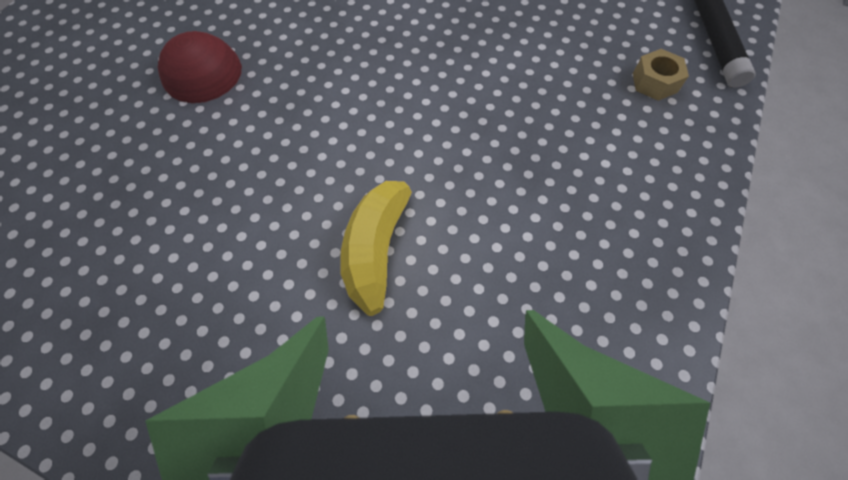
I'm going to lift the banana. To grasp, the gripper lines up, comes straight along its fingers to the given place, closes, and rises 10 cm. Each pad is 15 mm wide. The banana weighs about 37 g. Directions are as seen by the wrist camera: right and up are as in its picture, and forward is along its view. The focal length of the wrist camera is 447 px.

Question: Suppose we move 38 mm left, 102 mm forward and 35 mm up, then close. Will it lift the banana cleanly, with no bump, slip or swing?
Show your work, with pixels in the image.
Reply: Open fingertips: (301, 242) and (426, 238)
Their height above the table: 16 mm
Way in: clear.
The fingers overlap it by 20 mm from their tips.
Width at the pads: 29 mm
Once gripped, the pads press on it about 5° from head-on.
Weight: about 37 g
Center of mass: (372, 237)
The pads can hold that.
Answer: Yes

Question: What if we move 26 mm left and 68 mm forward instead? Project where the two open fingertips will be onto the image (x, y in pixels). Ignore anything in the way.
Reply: (306, 306) and (449, 302)
